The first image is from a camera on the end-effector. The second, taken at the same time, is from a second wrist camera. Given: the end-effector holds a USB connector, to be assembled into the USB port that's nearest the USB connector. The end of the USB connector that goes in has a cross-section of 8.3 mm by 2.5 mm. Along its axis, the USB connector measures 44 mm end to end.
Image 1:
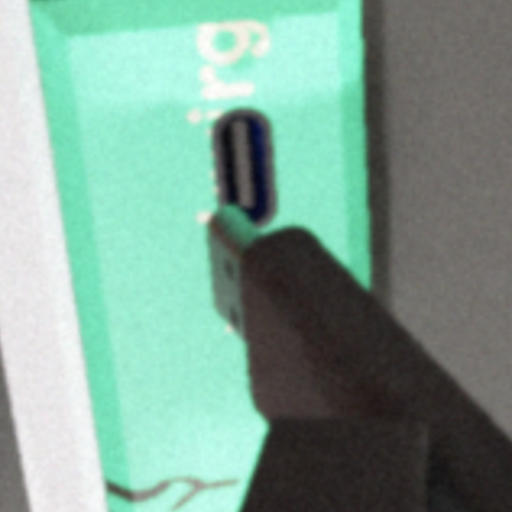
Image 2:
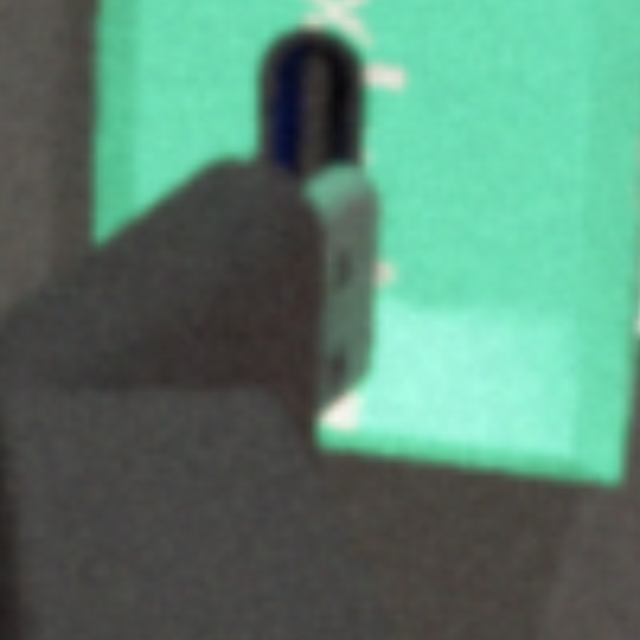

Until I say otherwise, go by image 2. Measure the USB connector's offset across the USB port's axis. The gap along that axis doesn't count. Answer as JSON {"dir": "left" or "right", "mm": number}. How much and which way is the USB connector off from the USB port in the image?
{"dir": "right", "mm": 3}
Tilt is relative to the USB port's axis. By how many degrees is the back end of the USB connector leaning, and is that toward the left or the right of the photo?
18°, toward the left.
